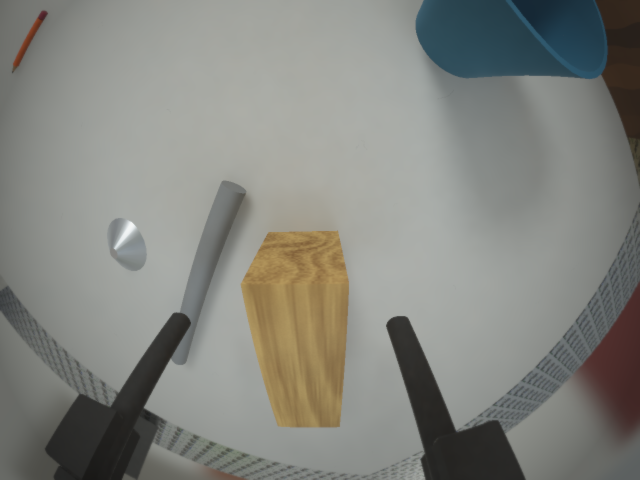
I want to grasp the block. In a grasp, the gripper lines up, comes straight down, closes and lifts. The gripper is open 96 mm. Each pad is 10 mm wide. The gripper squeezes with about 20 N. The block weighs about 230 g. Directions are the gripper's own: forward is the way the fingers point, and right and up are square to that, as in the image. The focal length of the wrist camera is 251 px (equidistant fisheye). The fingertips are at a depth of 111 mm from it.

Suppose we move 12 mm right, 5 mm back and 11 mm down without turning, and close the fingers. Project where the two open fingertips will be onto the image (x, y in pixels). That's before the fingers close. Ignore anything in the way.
(215, 344) and (408, 344)

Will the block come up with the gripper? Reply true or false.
false

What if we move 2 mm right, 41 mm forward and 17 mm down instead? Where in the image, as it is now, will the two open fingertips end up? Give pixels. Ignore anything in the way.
(225, 301) and (371, 301)

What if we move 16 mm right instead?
(219, 322) and (416, 320)

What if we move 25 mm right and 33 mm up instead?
(222, 262) and (447, 259)

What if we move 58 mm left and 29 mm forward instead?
(139, 284) and (271, 291)
